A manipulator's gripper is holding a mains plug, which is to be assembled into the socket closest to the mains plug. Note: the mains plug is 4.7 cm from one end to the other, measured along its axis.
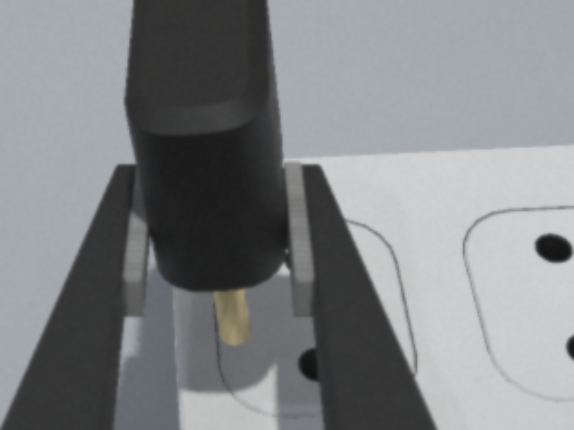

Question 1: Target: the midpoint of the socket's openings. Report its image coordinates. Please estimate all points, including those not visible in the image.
(310, 311)
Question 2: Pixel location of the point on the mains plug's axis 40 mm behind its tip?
(202, 69)
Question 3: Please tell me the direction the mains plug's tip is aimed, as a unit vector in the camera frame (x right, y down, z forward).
[0.11, 0.79, 0.61]
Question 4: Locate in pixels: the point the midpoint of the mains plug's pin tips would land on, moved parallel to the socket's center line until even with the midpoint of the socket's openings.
(234, 317)
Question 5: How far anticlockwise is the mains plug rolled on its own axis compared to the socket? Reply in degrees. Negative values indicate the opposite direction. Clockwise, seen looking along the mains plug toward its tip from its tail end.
-4
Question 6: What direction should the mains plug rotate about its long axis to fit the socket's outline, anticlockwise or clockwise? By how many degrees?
Anticlockwise, 4 deg
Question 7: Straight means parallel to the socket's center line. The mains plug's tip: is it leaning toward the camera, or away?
toward
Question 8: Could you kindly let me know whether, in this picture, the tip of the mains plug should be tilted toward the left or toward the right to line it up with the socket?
The tip should be tilted toward the left.
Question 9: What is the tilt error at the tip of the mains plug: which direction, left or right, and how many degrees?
Right, 7°
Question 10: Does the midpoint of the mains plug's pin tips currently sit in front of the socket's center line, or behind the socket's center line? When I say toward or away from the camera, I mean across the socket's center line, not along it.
In front
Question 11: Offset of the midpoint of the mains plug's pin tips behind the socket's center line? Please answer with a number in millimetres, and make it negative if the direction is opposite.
-2
